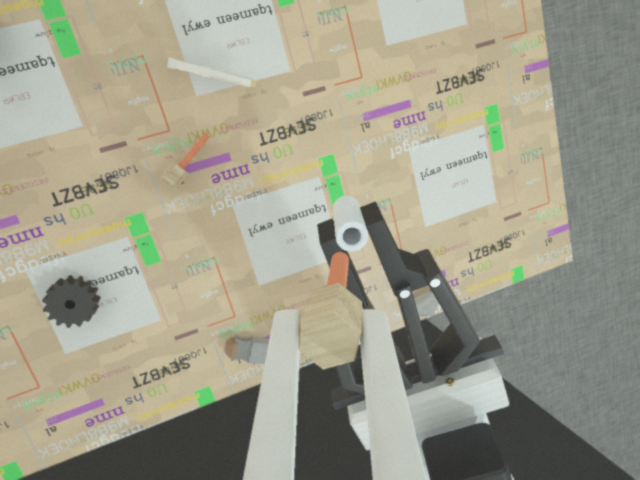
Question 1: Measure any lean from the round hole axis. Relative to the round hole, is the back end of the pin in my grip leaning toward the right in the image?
No

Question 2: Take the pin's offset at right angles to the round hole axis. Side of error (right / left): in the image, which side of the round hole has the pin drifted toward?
Left

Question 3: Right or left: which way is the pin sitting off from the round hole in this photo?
left

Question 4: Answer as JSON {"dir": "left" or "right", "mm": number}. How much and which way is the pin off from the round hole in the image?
{"dir": "left", "mm": 5.9}
